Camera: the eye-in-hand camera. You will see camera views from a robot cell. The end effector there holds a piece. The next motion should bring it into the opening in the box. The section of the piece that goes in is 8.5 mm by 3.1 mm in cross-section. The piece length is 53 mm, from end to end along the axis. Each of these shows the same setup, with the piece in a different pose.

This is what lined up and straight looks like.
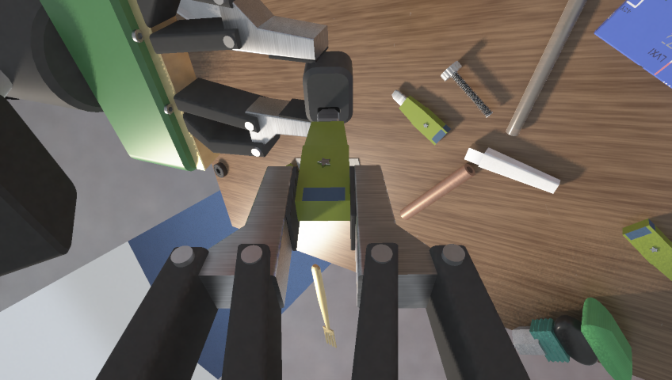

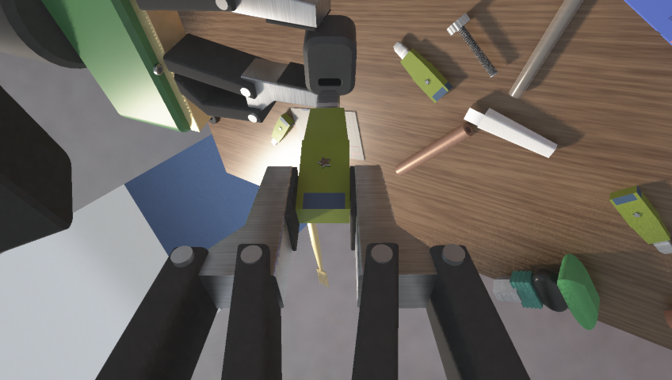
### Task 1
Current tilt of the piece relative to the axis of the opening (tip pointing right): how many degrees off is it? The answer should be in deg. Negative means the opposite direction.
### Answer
0

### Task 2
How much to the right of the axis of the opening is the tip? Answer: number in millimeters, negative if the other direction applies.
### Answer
-0.3

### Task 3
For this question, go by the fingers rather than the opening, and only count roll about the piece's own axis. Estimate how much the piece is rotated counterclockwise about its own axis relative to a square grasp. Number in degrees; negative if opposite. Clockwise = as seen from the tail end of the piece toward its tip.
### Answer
0
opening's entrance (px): [329, 82]
